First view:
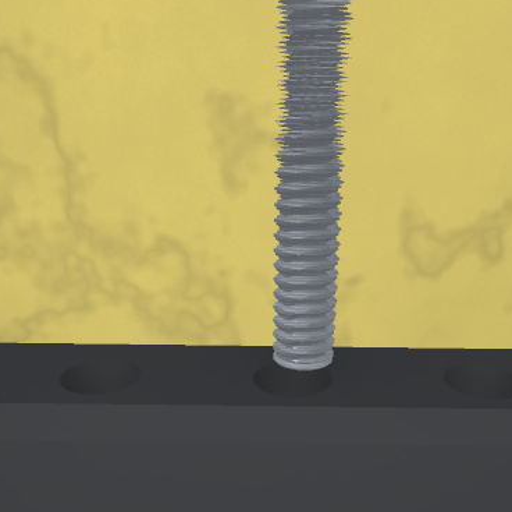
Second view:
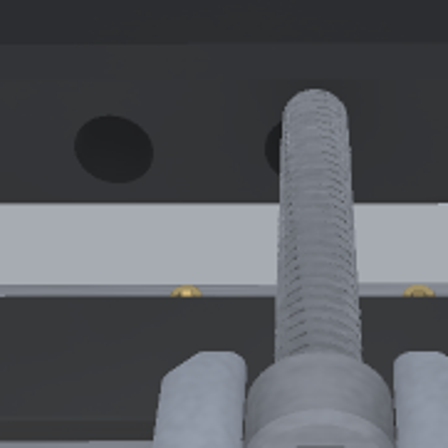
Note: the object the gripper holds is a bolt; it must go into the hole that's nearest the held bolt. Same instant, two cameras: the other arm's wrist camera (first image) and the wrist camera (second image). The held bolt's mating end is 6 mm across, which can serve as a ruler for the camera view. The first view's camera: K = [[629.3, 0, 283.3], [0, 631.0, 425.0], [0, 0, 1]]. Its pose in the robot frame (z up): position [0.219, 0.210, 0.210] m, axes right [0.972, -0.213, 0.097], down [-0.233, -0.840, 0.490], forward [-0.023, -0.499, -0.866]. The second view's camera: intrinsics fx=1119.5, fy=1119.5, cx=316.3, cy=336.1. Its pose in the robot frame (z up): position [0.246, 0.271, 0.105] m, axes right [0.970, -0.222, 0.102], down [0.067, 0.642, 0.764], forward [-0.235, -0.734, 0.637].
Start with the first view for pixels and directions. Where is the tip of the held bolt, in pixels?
(302,359)
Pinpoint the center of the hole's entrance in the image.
(292,378)
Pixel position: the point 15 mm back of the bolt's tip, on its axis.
(308,195)
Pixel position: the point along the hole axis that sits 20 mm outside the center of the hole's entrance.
(297,140)
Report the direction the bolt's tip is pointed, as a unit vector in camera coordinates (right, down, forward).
[-0.02, 0.88, 0.48]
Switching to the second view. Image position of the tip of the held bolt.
(314,117)
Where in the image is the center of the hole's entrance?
(304,149)
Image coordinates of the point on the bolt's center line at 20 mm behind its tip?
(316,242)
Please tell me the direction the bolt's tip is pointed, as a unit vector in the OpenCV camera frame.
[-0.01, -0.63, 0.78]
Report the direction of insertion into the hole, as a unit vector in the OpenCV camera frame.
[0.00, -0.66, 0.75]
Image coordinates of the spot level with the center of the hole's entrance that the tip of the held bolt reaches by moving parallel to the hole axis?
(314,115)
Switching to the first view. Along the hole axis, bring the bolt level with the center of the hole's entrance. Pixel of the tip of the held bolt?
(302,361)
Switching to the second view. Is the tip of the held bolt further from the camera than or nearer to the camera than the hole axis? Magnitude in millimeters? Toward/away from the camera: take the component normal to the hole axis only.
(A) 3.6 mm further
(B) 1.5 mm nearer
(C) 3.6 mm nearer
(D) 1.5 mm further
C
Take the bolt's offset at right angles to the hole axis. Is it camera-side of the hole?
Yes.
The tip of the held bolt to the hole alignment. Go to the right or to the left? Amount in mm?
left, 1.0 mm
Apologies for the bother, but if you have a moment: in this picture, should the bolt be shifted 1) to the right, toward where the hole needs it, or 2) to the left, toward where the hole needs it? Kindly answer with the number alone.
2
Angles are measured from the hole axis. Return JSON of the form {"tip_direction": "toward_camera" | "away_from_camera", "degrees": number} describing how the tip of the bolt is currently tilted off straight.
{"tip_direction": "away_from_camera", "degrees": 2}
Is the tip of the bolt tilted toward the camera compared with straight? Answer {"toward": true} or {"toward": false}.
{"toward": false}
